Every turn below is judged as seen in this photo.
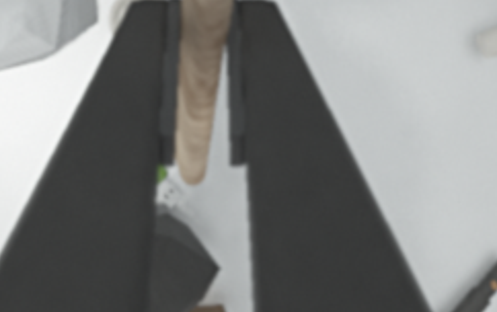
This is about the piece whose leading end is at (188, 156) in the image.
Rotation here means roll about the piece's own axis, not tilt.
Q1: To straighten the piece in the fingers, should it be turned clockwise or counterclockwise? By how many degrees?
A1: Clockwise, 15°
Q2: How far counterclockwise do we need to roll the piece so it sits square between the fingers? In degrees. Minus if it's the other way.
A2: -15
